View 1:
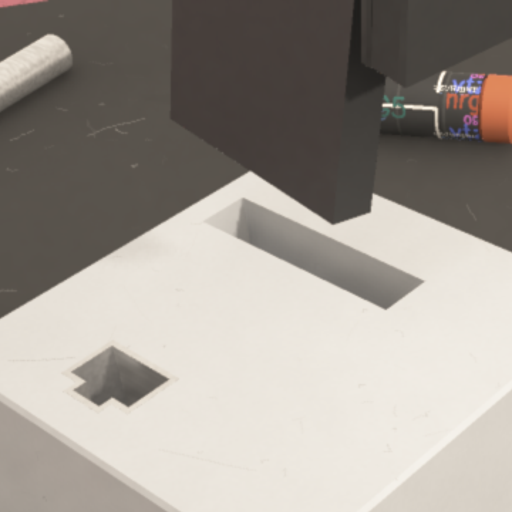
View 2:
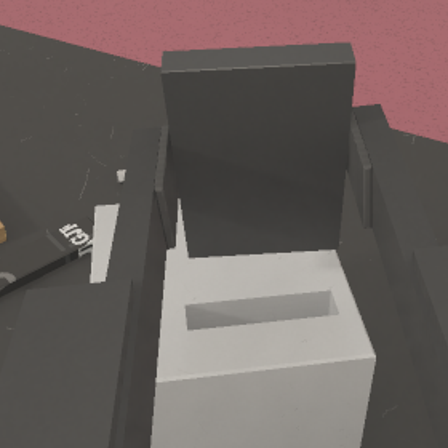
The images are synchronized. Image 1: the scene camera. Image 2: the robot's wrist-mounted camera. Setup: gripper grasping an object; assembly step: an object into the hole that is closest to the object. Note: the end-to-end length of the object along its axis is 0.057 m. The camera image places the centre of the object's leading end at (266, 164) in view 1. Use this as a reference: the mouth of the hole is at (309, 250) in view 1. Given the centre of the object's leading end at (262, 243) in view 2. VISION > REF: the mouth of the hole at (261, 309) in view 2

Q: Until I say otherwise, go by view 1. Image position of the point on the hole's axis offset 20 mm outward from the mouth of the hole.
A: (294, 133)
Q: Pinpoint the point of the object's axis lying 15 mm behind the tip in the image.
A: (272, 63)
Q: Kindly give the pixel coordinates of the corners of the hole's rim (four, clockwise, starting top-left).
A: (202, 221), (242, 197), (425, 281), (386, 310)
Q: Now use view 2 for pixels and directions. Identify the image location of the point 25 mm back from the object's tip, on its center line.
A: (261, 173)
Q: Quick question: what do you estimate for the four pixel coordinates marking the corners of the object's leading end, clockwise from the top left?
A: (189, 237), (334, 228), (338, 250), (188, 258)
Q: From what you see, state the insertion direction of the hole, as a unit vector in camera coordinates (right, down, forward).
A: [-0.03, 0.85, 0.53]
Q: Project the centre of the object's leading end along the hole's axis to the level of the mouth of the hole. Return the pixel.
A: (260, 294)
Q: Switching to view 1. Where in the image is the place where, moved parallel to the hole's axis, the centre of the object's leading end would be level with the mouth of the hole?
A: (281, 265)
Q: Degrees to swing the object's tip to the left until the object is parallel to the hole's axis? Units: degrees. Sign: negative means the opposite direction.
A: -11
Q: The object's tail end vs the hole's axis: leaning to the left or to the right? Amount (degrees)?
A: 11° right
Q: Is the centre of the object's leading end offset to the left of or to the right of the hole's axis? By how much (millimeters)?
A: 4 mm left
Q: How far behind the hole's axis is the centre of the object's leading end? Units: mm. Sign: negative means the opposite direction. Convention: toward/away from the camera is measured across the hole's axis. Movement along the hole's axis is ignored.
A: -3
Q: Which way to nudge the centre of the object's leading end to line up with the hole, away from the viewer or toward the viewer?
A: away
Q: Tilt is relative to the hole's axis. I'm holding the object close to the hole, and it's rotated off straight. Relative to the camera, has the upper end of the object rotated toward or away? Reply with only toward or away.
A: away
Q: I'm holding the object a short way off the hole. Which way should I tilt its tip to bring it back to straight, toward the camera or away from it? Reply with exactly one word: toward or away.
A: away
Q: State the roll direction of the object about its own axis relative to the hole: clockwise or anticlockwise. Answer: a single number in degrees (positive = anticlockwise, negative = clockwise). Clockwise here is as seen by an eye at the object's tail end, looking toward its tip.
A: -6
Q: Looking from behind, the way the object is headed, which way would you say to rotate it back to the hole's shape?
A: Counterclockwise.
